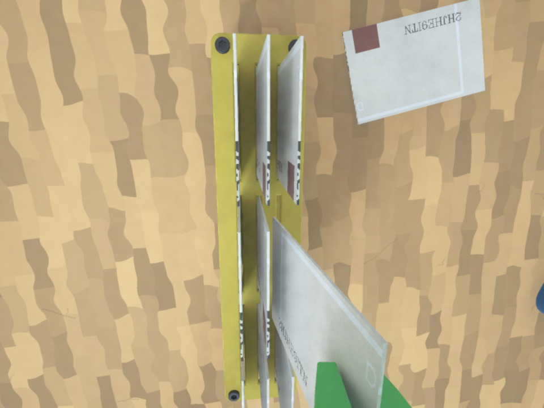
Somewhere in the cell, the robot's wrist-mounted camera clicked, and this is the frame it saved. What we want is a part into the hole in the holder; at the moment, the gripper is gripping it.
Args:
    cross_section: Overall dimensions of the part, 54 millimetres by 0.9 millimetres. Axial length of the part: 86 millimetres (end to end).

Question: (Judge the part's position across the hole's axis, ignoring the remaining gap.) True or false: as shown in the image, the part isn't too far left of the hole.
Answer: False
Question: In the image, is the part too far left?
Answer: Yes
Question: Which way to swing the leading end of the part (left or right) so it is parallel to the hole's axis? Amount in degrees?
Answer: Right, 8°
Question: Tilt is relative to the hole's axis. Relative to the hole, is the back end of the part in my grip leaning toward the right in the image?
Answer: Yes
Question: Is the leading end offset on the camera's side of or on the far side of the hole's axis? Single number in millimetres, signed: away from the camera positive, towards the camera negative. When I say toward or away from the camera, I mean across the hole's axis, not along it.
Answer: 3
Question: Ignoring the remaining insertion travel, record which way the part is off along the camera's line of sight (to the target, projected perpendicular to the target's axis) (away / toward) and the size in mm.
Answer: Away, 3 mm
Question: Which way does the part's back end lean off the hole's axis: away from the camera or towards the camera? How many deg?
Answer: Away, 2°
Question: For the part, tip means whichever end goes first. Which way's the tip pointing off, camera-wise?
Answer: Toward the camera.
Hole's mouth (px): [278, 244]
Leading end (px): [273, 269]
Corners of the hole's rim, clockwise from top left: [276, 196], [280, 195], [279, 289], [276, 290]
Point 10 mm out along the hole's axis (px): [280, 252]
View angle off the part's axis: 31°
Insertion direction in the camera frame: [-0.11, -0.24, 0.96]
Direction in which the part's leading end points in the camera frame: [-0.26, -0.24, 0.94]
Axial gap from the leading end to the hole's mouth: 19 mm
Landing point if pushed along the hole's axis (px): [269, 253]
